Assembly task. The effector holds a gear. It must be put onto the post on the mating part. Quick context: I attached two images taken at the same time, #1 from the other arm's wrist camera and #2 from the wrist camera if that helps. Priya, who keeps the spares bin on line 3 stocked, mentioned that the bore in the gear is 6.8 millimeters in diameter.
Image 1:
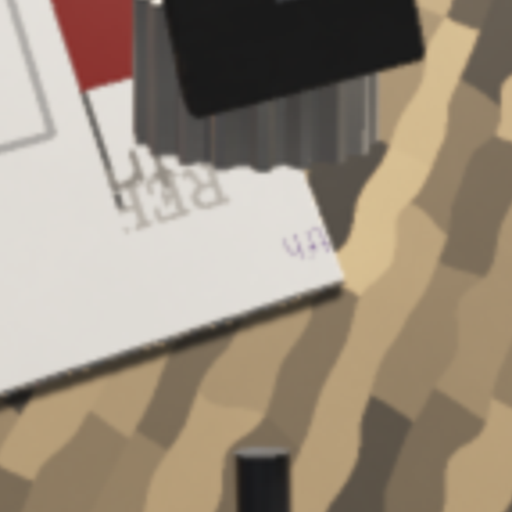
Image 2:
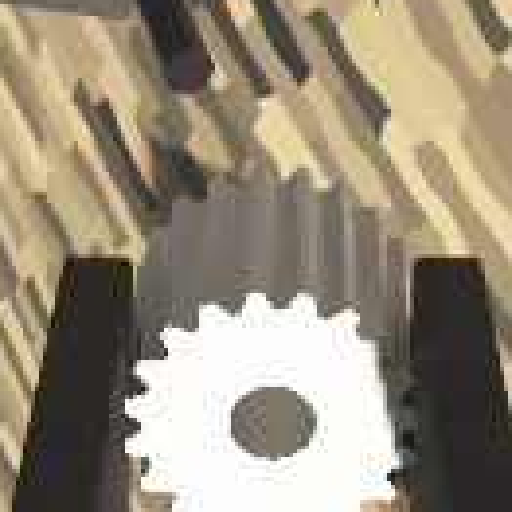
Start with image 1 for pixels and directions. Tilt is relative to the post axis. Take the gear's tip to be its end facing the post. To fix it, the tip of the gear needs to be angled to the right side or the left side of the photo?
It needs to be angled to the right side.

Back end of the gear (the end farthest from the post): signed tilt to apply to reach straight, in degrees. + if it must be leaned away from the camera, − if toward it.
18°

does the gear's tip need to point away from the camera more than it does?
no
